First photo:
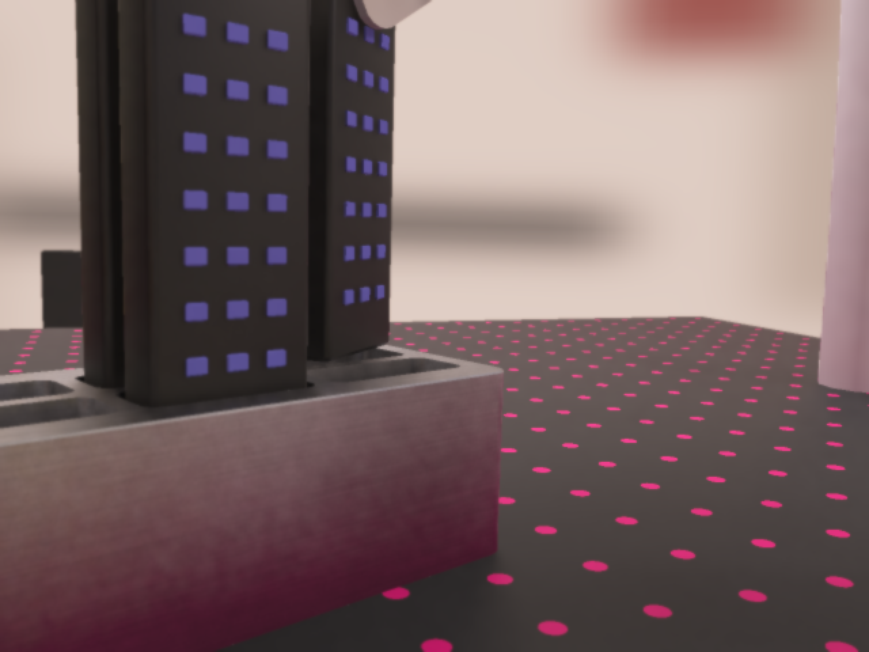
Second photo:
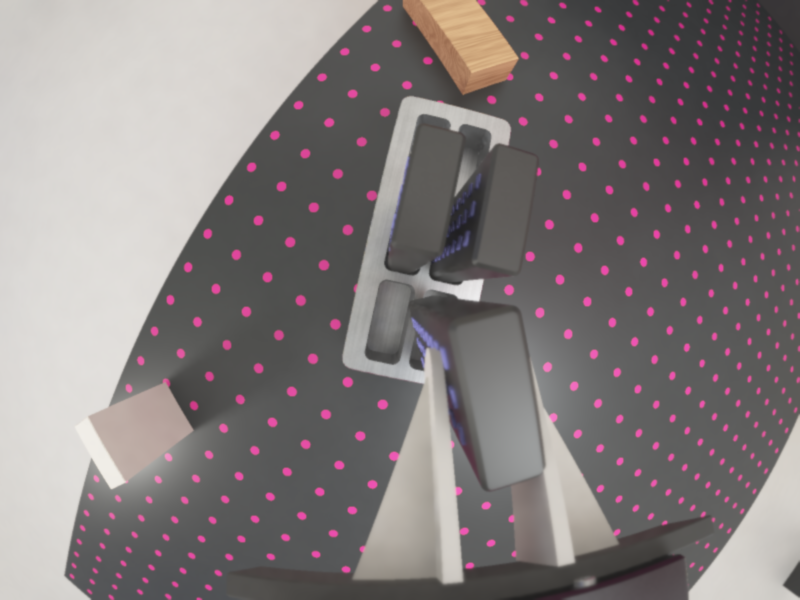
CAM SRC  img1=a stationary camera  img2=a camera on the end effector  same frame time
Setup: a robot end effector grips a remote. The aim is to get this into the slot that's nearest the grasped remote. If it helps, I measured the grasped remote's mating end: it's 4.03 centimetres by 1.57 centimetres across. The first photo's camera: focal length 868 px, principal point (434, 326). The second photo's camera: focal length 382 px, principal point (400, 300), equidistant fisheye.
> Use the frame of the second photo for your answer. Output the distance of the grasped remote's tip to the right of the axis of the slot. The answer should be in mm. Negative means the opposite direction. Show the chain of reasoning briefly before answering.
Leading end at (430, 334), slot at (434, 332)
Gap along the axis ≈ 1.8 mm
Pushed straight in, it lands at (430, 334)
Its miss has a component of 4.0 px to the left
Scale that way ≈ 1.84 px/mm
Offset = 4.0 / 1.84 = 2.2 mm
Final answer: -2.2
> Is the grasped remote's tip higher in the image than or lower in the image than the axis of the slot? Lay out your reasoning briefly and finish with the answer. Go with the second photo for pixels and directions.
Leading end at (430, 334), slot at (434, 332)
Gap along the axis ≈ 1.8 mm
Pushed straight in, it lands at (430, 334)
Its miss has a component of 2.0 px toward the bottom of the picture
Scale that way ≈ 1.84 px/mm
Offset = 2.0 / 1.84 = 1.1 mm
Final answer: lower
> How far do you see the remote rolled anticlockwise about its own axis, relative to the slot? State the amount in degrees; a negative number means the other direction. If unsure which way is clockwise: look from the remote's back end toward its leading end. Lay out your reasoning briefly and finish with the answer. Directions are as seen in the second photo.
Across its leading end, its midline runs from (418, 337) to (442, 331)
Matched to the slot, that would run from (418, 332) to (442, 337)
So it's rolled about 26° anticlockwise
Final answer: 26
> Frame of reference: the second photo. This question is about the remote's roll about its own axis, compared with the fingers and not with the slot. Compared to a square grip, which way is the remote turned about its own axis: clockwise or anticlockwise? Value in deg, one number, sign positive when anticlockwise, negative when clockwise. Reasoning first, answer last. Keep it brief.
Across its leading end, its midline runs from (418, 337) to (442, 331)
Square in the fingers, that would run from (418, 334) to (442, 334)
So it's rolled about 13° anticlockwise
Final answer: 13
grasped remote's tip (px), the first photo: (338, 351)
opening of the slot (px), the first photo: (330, 356)
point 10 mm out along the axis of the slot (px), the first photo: (330, 322)
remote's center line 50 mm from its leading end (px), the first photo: (340, 177)
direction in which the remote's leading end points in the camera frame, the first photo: [-0.03, 0.99, 0.12]
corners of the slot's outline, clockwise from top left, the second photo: (425, 287), (460, 295), (442, 375), (407, 368)
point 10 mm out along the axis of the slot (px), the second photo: (436, 334)
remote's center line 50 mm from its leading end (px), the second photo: (445, 349)
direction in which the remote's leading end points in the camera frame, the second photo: [-0.04, -0.03, 1.00]
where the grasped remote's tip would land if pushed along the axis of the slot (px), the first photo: (338, 357)
